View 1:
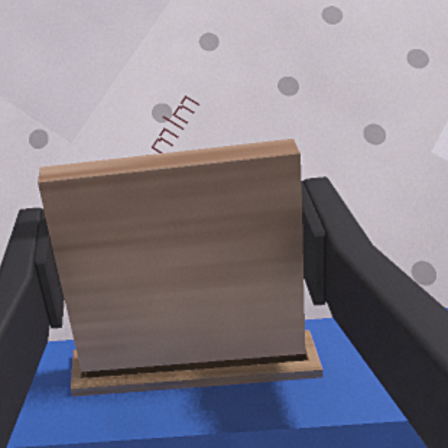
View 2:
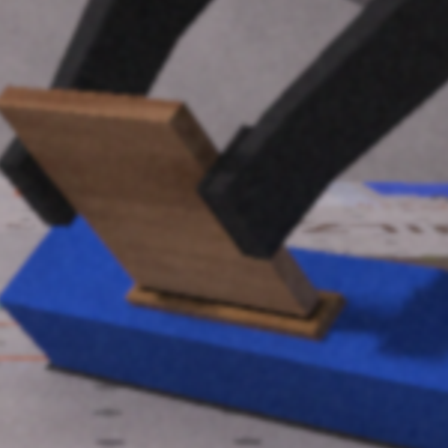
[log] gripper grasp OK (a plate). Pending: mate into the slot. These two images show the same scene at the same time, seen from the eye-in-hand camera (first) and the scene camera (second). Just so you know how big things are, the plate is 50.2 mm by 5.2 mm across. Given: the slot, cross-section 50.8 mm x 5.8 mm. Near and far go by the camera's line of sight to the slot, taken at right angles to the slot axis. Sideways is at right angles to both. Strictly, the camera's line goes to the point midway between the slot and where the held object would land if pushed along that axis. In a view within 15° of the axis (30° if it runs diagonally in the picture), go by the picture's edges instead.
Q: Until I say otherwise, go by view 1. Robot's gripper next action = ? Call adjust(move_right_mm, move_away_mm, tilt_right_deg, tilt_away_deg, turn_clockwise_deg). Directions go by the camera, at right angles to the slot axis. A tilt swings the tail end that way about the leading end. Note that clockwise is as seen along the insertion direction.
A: adjust(0.2, 0.0, 0, 0, 0)

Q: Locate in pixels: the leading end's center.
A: [190, 353]

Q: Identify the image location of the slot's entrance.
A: [191, 357]

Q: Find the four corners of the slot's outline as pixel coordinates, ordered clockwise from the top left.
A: [82, 356], [301, 338], [308, 359], [81, 377]

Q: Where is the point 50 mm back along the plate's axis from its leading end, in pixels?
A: [167, 173]

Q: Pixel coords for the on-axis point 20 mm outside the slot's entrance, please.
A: [183, 292]

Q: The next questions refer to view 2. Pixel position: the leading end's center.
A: [225, 290]

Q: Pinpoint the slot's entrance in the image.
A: [228, 294]

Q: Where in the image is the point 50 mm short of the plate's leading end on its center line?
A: [93, 115]

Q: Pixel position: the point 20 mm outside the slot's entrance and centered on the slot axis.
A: [178, 228]

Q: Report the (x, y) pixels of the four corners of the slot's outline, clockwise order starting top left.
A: [152, 269], [325, 299], [310, 321], [137, 289]

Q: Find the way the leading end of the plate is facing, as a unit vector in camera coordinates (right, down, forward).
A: [0.41, 0.60, 0.68]

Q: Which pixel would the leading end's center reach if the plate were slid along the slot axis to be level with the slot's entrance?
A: [228, 294]

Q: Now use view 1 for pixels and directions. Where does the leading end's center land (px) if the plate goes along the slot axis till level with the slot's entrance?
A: [190, 357]

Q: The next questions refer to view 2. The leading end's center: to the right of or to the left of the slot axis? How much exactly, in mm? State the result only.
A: 0.0 mm
